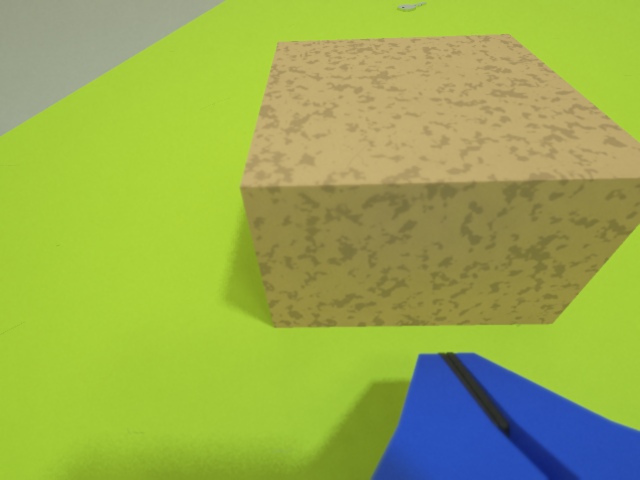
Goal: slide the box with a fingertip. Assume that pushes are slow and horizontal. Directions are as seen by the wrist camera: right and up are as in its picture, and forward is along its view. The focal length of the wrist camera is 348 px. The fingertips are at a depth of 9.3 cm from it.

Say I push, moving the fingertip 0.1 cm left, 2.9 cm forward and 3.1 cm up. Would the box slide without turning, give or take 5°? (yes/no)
yes
